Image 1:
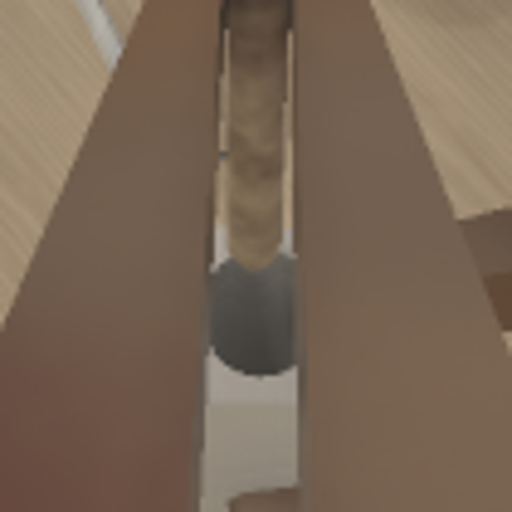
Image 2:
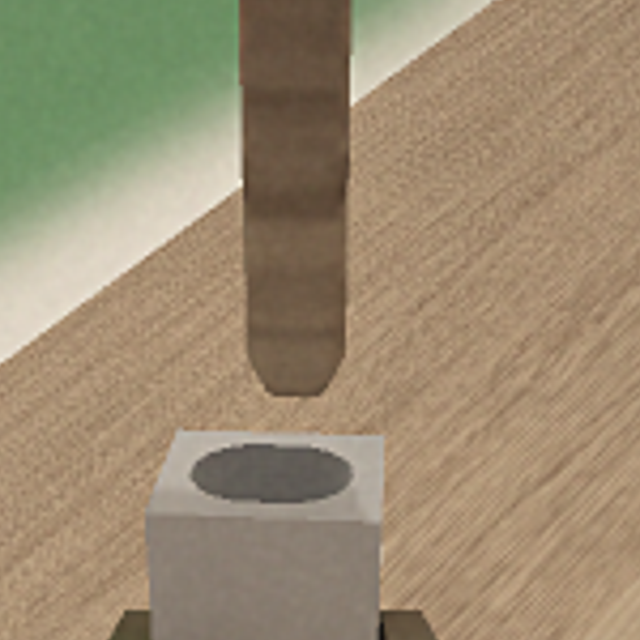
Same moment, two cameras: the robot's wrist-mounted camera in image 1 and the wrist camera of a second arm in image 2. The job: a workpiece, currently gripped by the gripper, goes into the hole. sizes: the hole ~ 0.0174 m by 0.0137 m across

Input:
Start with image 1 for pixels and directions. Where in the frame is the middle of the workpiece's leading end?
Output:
(253, 248)

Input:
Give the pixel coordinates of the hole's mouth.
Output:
(260, 310)

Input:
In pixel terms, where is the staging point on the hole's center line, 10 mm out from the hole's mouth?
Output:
(261, 263)

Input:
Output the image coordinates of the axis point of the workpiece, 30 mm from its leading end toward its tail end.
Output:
(256, 86)

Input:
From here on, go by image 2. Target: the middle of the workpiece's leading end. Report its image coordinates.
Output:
(295, 390)

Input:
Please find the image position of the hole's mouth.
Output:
(271, 472)

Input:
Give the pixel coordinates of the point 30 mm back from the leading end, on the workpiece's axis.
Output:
(295, 92)

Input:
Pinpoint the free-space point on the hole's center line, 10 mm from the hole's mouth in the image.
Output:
(270, 385)

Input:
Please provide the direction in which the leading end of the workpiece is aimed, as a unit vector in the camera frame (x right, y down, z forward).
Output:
[0.02, 0.89, 0.45]

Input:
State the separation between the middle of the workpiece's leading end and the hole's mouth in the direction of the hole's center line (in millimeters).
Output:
9.2 mm

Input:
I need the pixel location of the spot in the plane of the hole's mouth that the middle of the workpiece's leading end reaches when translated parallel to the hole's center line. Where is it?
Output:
(296, 469)

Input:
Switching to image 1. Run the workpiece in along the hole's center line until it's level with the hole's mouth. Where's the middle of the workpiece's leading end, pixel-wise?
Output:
(253, 291)

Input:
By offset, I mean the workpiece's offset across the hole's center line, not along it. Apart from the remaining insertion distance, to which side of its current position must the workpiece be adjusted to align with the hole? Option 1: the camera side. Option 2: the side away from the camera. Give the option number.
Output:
1

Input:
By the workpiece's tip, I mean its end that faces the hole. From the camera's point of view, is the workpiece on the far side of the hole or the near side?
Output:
The far side

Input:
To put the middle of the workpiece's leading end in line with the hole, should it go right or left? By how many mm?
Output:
right, 0.9 mm

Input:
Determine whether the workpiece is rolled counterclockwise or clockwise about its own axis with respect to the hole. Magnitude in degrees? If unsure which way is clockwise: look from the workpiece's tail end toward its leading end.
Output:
0°

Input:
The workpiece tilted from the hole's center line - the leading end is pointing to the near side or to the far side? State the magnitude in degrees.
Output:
0°

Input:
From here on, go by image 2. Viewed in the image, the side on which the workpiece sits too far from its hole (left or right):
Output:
Right

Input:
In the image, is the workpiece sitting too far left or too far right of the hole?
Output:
Right
